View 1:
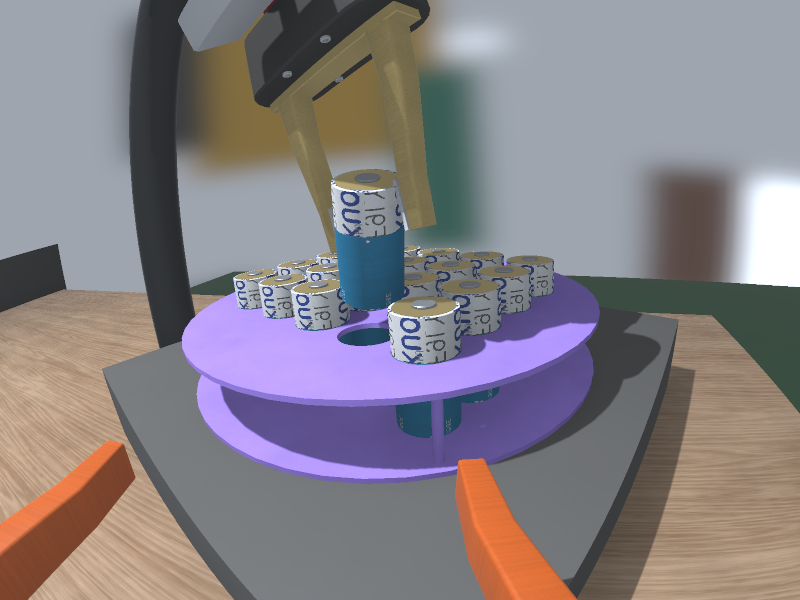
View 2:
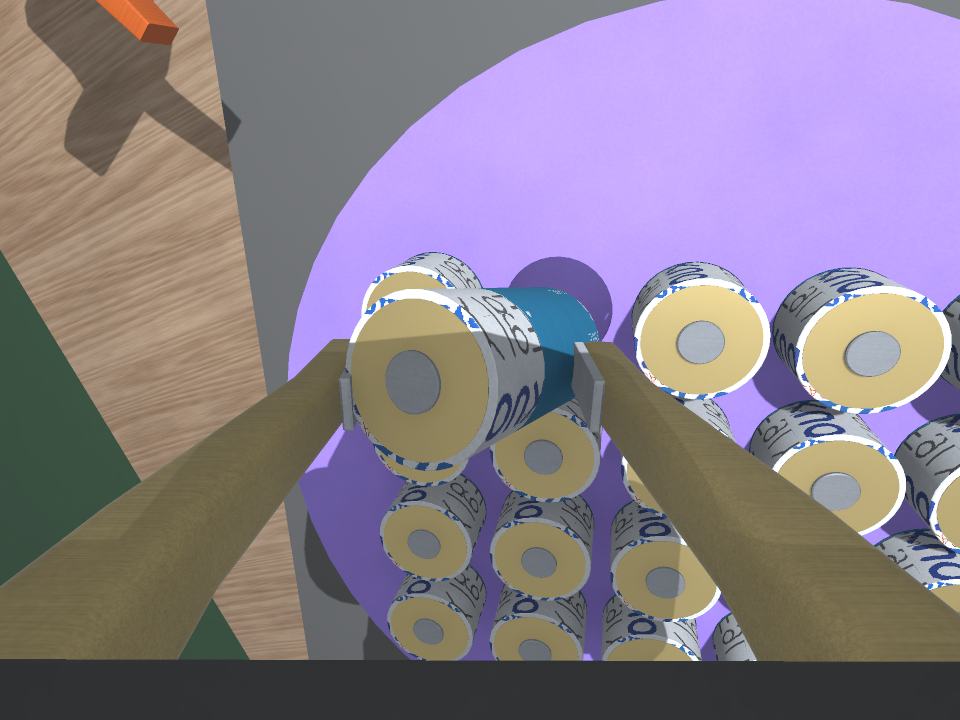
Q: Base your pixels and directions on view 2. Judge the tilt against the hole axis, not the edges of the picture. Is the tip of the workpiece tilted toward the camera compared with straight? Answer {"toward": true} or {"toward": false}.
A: {"toward": false}
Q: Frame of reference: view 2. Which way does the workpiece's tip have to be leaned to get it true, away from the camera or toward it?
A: Toward
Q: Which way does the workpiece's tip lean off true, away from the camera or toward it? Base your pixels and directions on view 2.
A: Away
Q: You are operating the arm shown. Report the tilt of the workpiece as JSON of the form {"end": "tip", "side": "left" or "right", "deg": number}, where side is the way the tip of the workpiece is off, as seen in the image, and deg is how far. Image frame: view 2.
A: {"end": "tip", "side": "right", "deg": 18}
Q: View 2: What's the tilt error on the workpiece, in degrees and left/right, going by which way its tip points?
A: 18° right
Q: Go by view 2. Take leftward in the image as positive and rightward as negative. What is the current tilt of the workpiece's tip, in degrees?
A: -18°
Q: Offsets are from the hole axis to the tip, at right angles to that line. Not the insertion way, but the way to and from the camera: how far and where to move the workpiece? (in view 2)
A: 4.8 mm closer to the camera
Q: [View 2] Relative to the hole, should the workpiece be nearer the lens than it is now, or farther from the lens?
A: Nearer
